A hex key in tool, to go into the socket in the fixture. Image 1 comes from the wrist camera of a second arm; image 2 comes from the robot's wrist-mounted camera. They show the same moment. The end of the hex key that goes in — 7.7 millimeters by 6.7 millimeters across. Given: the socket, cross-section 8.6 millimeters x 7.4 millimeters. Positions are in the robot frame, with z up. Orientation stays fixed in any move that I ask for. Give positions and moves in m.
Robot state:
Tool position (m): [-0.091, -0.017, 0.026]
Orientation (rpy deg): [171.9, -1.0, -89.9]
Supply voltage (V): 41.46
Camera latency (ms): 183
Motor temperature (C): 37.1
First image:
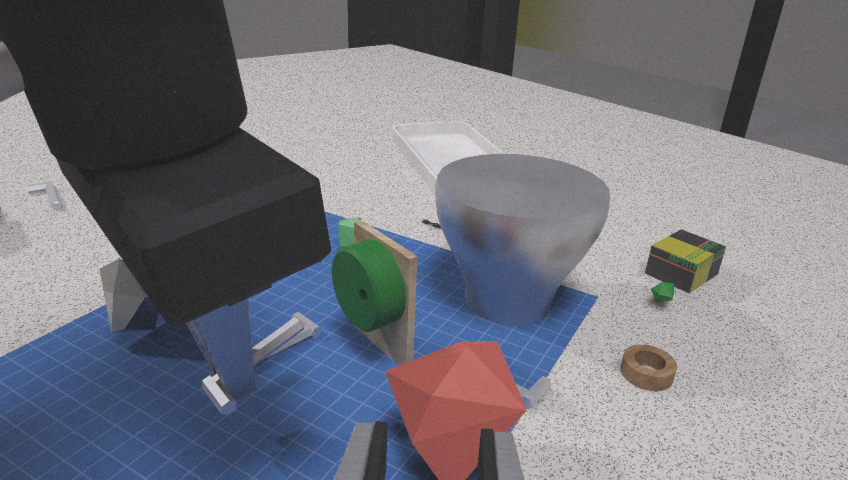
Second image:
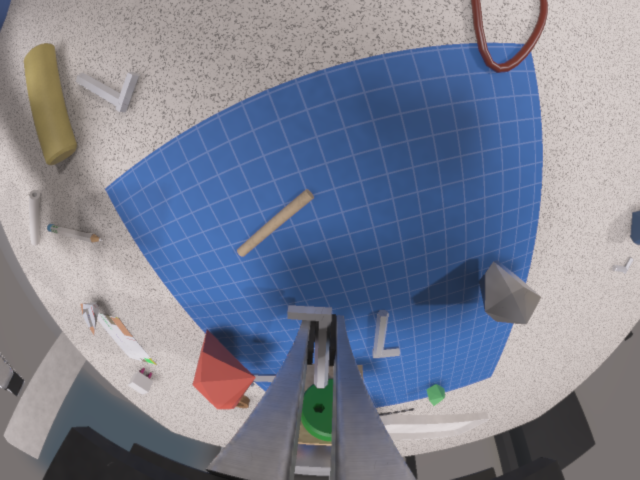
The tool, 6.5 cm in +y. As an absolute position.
[-0.091, 0.048, 0.026]
